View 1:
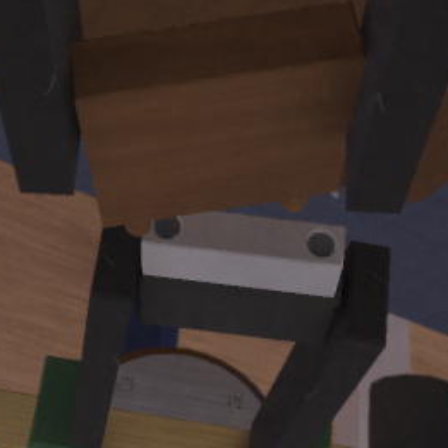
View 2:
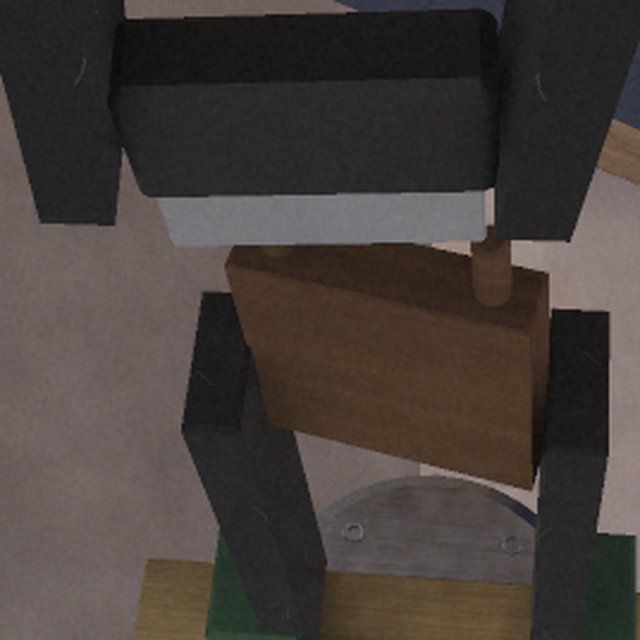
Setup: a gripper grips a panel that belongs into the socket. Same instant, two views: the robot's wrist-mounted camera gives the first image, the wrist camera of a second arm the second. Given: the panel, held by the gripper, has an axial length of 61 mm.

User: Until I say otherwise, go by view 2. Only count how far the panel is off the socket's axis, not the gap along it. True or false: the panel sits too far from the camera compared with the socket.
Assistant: True
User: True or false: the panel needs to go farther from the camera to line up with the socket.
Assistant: False
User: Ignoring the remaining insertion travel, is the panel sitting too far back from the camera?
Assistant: Yes.
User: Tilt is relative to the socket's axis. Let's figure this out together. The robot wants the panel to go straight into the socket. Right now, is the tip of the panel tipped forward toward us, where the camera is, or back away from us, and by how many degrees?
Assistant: Back away from us, 6 degrees.
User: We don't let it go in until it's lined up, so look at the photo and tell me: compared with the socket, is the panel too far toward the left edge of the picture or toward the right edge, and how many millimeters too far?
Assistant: Toward the right edge, 5.9 mm
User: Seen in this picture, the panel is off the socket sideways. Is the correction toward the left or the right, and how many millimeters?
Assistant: Toward the left, 5.9 mm
